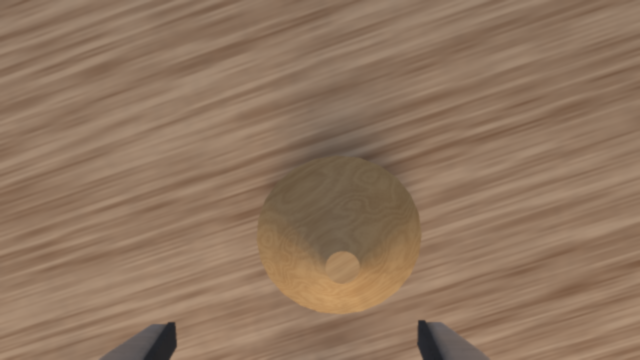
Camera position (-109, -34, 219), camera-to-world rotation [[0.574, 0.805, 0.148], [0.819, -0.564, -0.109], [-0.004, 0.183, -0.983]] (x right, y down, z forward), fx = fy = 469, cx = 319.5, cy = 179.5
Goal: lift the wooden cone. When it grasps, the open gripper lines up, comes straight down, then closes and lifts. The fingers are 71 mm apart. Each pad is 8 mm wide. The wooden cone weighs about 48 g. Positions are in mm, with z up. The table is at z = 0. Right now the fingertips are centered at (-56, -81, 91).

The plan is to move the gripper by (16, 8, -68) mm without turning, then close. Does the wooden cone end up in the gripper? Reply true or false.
false
